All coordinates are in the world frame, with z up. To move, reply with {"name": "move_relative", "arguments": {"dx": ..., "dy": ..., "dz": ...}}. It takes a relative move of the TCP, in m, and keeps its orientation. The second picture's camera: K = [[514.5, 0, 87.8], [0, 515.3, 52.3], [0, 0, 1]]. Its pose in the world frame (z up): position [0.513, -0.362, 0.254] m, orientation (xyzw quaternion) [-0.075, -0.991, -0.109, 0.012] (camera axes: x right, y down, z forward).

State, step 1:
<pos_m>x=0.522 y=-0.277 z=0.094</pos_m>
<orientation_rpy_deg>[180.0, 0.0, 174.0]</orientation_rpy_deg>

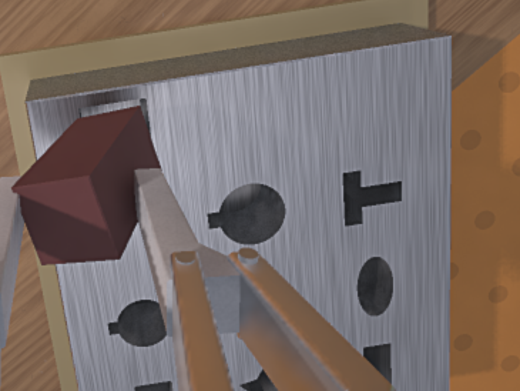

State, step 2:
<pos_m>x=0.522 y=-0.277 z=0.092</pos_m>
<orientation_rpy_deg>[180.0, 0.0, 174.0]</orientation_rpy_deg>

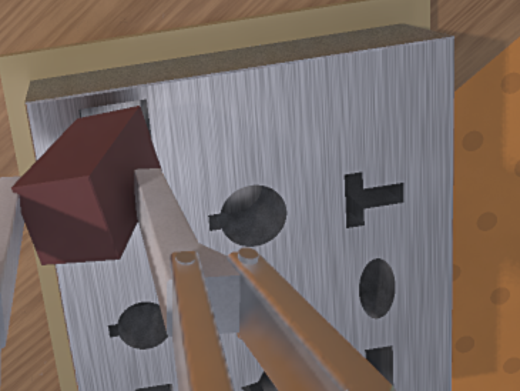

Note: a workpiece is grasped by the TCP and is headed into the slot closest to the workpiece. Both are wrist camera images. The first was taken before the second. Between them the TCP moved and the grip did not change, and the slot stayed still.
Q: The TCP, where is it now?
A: x=0.522 y=-0.277 z=0.092
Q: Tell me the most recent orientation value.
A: [180.0, 0.0, 174.0]
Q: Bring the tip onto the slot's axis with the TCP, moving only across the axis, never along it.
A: {"name": "move_relative", "arguments": {"dx": 0.000, "dy": 0.003, "dz": 0.000}}
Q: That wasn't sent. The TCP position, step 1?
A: x=0.522 y=-0.277 z=0.094
